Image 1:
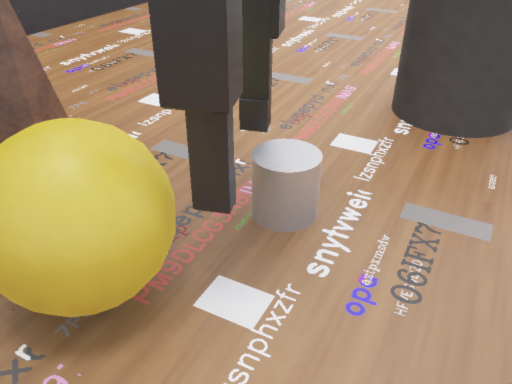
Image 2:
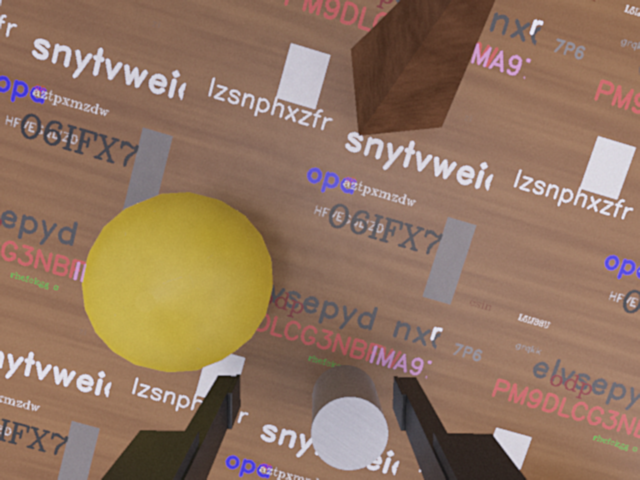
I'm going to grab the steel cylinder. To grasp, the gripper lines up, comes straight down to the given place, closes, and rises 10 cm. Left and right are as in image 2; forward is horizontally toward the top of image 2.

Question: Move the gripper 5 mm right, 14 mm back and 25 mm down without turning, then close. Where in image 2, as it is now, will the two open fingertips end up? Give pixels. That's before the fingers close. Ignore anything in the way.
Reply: (262, 391) and (392, 393)

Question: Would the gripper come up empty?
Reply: No

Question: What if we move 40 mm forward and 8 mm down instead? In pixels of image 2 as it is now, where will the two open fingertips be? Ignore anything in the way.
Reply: (242, 292) and (390, 293)

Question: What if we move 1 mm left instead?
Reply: (238, 390) and (390, 391)

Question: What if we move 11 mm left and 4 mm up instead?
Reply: (211, 395) and (367, 397)

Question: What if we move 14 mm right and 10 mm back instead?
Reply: (275, 411) and (426, 413)

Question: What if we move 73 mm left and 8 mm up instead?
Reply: (53, 400) and (214, 402)

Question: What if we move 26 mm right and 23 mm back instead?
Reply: (302, 442) and (452, 443)
